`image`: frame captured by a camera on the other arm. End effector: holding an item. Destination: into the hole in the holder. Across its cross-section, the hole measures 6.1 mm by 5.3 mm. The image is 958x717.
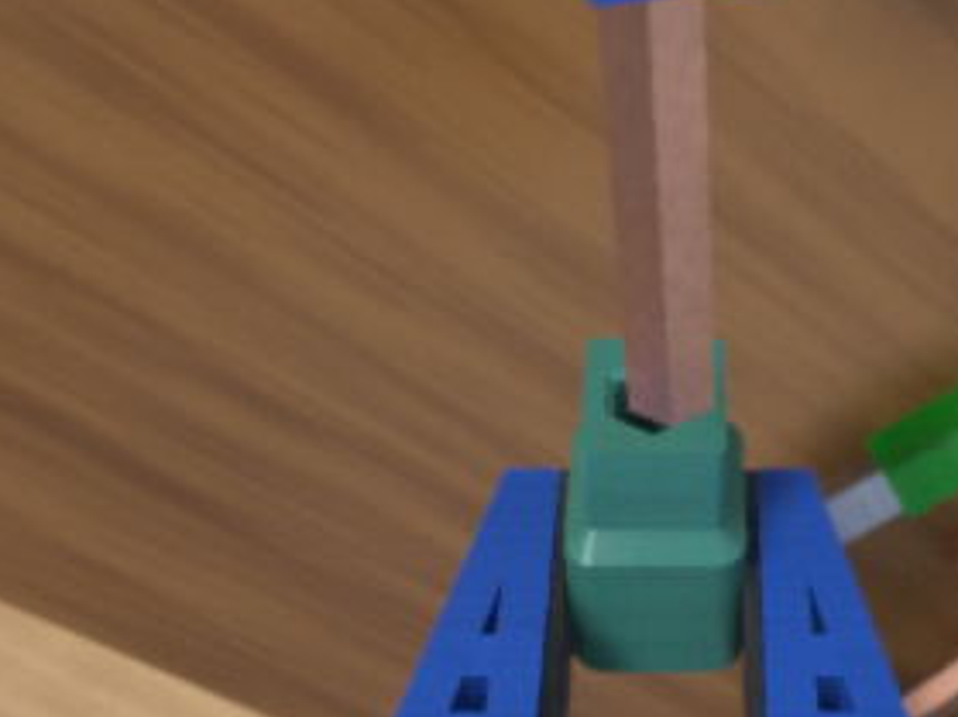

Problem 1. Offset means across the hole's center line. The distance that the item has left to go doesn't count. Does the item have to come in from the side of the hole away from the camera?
No
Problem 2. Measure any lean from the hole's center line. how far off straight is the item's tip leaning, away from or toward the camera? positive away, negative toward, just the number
+2°
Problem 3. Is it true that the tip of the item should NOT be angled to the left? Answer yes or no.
no
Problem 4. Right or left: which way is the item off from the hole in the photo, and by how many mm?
Right, 1 mm
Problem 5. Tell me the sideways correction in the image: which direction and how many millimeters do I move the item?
Left, 1 mm
